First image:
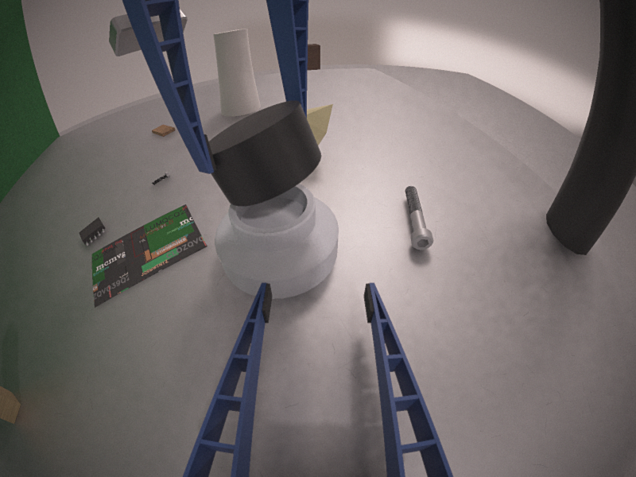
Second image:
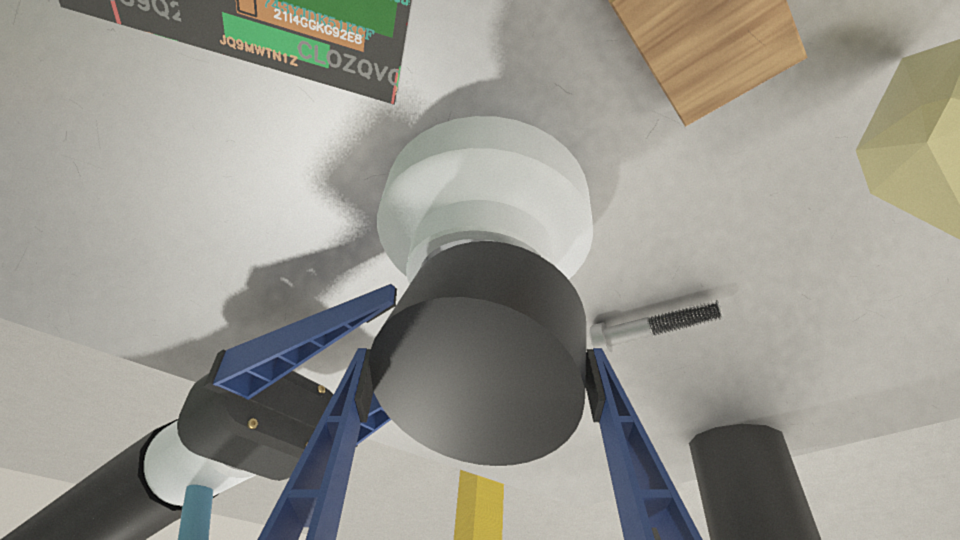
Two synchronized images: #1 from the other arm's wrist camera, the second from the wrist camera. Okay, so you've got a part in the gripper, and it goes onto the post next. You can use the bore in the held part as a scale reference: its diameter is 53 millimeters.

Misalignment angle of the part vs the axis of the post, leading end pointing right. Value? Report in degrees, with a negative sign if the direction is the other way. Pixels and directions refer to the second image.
9

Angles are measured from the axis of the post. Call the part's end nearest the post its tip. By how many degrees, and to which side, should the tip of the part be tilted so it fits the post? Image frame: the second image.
9° to the left

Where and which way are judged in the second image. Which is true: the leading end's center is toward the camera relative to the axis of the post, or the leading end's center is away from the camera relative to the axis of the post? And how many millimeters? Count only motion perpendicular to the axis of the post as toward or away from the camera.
Toward, 1.4 mm

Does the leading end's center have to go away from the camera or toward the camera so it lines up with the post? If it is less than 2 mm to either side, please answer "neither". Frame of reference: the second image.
neither

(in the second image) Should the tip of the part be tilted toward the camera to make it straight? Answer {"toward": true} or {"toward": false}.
{"toward": true}
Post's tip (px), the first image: (271, 203)
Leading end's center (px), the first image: (272, 173)
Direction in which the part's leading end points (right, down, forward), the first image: [0.35, 0.70, 0.62]
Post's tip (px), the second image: (479, 282)
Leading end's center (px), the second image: (493, 322)
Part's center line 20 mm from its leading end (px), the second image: (480, 363)
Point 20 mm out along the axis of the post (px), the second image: (475, 330)
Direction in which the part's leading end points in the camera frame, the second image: [0.21, -0.48, 0.85]
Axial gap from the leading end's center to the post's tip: 17.3 mm
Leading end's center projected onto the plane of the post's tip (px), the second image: (496, 280)
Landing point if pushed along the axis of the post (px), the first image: (276, 197)

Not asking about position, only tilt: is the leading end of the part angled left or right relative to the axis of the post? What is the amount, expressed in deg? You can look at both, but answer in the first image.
Right, 18°

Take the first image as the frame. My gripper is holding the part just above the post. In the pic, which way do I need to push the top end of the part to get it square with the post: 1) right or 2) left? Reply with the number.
1
